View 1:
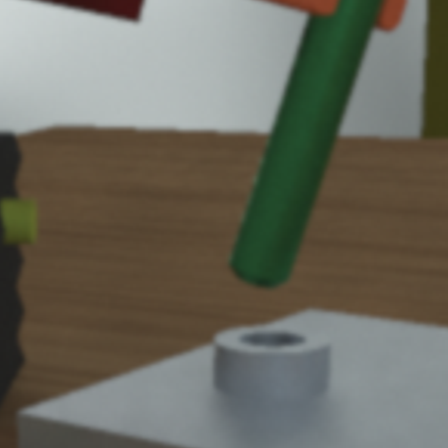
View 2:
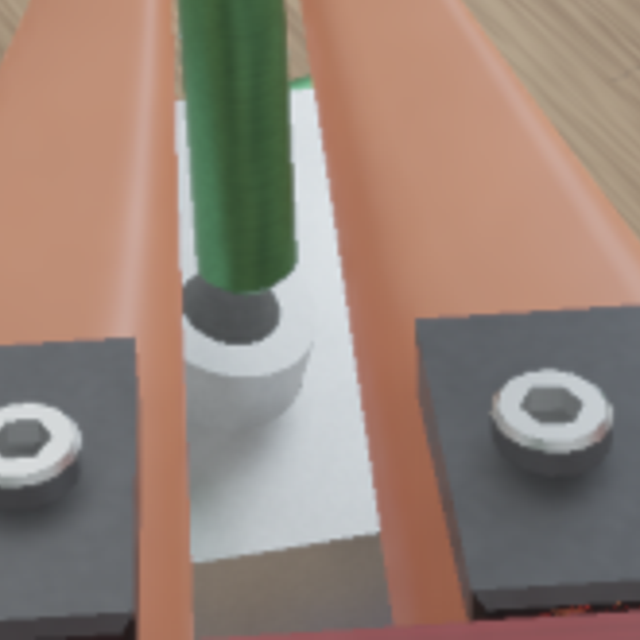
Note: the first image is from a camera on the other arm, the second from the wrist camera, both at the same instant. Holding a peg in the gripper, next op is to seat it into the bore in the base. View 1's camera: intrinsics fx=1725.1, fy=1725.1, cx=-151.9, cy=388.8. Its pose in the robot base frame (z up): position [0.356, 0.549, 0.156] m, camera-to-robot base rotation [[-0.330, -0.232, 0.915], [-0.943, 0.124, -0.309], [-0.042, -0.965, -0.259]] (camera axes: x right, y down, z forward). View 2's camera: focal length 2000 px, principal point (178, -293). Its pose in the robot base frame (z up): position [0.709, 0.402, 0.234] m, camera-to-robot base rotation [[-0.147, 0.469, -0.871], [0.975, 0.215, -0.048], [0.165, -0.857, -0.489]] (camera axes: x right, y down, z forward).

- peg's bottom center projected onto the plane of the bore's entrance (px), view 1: (254, 334)
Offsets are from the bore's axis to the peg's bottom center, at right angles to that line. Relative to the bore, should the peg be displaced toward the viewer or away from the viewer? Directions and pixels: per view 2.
Away from the viewer
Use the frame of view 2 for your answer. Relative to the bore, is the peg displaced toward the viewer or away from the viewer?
Toward the viewer
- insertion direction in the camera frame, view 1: [0.04, 0.96, 0.26]
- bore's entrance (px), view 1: (272, 339)
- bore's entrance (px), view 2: (230, 305)
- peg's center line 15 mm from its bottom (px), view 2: (239, 131)
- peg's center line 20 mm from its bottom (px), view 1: (297, 152)
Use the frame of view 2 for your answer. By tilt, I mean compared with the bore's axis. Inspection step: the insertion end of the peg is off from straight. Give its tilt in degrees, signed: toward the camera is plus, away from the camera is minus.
7°
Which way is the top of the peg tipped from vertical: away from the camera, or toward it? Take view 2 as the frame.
away
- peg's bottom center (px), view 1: (255, 282)
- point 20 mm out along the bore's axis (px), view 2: (270, 146)
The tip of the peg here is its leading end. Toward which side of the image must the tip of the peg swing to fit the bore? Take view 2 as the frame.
Left
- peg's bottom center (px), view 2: (247, 275)
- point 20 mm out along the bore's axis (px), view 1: (275, 205)
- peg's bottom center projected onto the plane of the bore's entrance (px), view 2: (232, 337)
